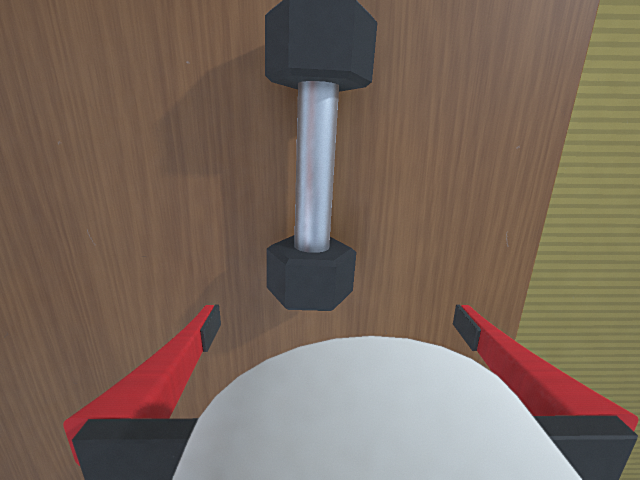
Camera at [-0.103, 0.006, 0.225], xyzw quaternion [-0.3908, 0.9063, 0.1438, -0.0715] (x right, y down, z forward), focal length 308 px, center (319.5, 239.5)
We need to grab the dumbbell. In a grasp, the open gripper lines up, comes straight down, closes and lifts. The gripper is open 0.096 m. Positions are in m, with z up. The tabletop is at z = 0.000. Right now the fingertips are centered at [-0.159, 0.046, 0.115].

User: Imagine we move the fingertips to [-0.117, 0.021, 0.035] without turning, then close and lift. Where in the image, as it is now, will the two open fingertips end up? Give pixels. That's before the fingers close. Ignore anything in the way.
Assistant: [233, 172] and [390, 173]

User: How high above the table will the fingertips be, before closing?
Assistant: 0.035 m

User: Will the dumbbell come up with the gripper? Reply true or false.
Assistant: false

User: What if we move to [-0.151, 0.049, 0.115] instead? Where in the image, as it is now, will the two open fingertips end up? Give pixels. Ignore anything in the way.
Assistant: [201, 305] and [437, 305]

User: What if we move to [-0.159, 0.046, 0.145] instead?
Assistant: [193, 364] and [492, 363]

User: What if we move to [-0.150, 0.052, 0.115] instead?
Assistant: [193, 309] and [428, 309]

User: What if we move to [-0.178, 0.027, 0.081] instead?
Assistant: [291, 278] and [477, 278]

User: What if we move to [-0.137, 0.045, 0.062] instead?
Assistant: [218, 236] and [391, 237]

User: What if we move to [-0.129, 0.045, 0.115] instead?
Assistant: [163, 263] and [412, 264]

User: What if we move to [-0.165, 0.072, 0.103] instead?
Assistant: [201, 340] and [405, 340]

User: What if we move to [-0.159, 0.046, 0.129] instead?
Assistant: [209, 335] and [470, 334]
